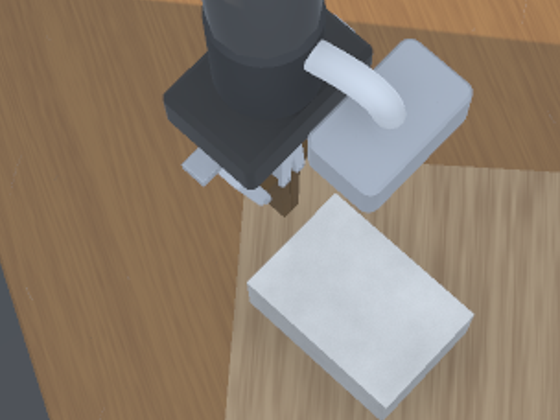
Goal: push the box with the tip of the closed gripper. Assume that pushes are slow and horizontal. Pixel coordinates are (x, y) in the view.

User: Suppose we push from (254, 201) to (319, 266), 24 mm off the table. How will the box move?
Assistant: It slides along with almost no turn.
